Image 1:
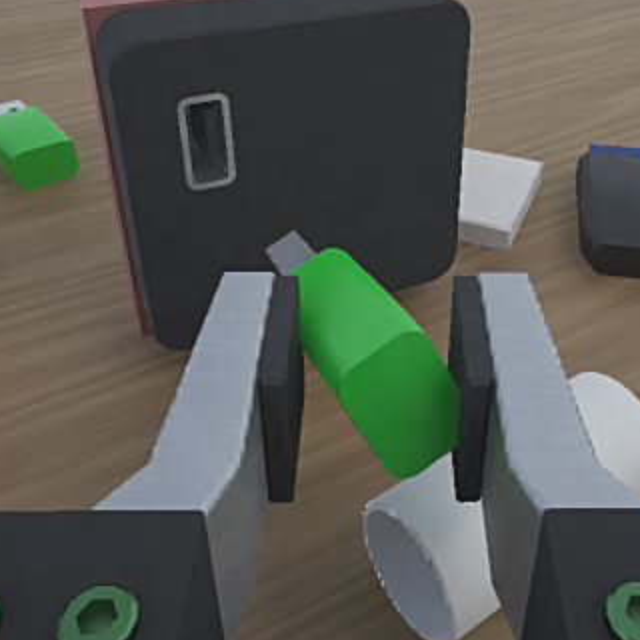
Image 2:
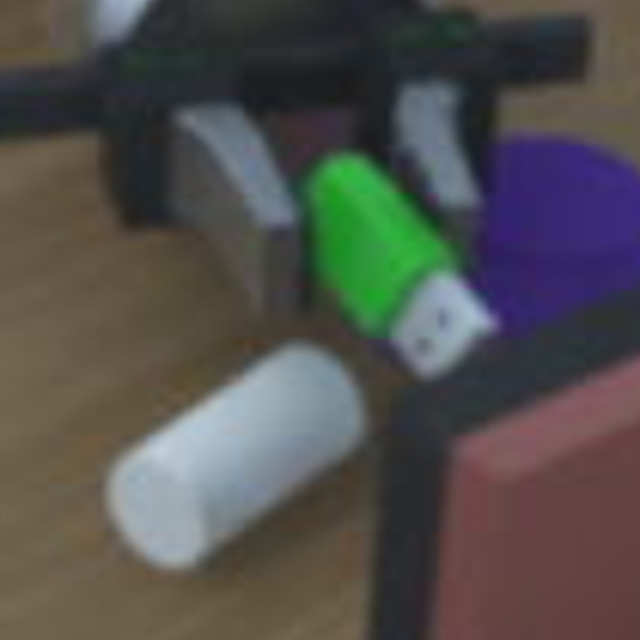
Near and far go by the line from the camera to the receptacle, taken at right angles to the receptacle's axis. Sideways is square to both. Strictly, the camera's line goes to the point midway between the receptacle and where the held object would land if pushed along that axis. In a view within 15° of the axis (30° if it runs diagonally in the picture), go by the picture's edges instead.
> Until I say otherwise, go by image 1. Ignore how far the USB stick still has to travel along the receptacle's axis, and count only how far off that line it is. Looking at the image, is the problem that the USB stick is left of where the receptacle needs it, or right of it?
It's right of it.

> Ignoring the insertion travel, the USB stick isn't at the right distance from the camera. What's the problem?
It's too far from the camera.

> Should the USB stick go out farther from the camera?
No

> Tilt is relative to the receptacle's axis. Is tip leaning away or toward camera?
away

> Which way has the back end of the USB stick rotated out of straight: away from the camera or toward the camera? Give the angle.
Toward the camera, 14.2°

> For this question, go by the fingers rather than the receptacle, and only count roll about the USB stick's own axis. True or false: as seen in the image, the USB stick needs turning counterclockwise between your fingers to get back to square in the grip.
False

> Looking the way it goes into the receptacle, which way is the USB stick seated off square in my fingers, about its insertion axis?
Counterclockwise

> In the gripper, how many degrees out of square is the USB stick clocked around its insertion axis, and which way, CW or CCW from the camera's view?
29.1° CCW

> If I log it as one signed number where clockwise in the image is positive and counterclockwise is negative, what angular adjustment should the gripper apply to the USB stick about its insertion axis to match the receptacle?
22.9°
